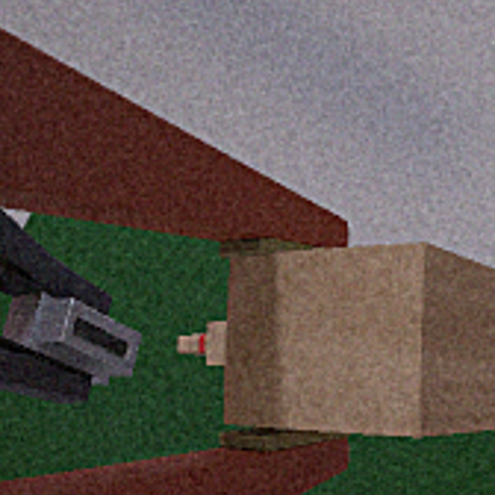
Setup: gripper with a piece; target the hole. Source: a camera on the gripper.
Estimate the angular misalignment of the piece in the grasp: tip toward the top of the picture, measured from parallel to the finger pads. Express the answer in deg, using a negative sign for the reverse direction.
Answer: 0.0
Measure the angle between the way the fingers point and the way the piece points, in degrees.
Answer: 90.0 deg
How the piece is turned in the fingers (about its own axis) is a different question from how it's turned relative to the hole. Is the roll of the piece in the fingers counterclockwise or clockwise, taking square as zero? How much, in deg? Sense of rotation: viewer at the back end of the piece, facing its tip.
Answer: Clockwise, 3.5 deg
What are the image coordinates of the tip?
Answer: x=205, y=346
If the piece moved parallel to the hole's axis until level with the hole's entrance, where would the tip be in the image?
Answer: x=108, y=351
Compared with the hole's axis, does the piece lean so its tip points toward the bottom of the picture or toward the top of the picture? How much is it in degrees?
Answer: Up, 2.0 deg
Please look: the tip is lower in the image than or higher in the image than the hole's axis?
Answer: Lower
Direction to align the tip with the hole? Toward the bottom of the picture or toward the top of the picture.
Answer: Up
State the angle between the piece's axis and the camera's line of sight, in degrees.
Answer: 45.0 deg
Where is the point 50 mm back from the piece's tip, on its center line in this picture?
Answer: x=428, y=346
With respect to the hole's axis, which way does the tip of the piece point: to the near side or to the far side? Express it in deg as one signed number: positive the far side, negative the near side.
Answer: 0.9
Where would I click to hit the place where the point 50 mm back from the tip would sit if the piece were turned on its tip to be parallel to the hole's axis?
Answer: x=430, y=335
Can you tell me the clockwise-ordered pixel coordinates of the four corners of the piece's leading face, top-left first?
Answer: x=178, y=335, x=230, y=340, x=230, y=356, x=178, y=352
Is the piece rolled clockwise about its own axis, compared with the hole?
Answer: No
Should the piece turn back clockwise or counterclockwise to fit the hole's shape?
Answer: clockwise
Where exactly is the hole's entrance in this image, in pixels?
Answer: x=103, y=337
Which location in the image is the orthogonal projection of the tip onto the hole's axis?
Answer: x=199, y=331
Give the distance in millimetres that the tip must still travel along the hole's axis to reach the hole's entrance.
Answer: 30.9 mm
